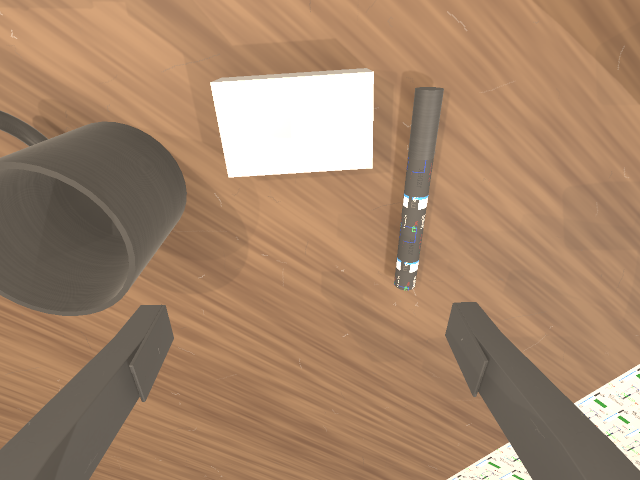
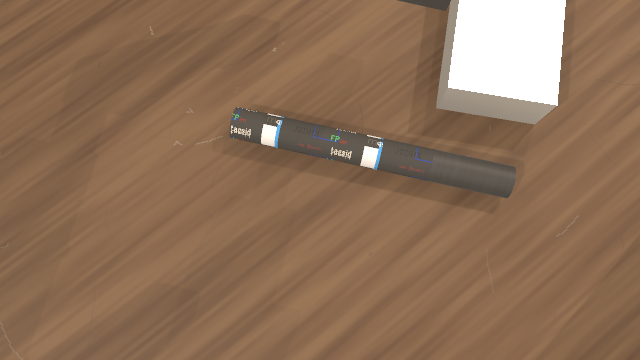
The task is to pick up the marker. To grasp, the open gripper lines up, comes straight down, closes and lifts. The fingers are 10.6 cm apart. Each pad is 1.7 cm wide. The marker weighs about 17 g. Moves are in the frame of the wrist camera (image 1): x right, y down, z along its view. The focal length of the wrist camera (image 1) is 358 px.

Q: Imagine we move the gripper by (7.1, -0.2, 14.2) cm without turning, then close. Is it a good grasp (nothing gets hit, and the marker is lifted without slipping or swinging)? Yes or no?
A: Yes
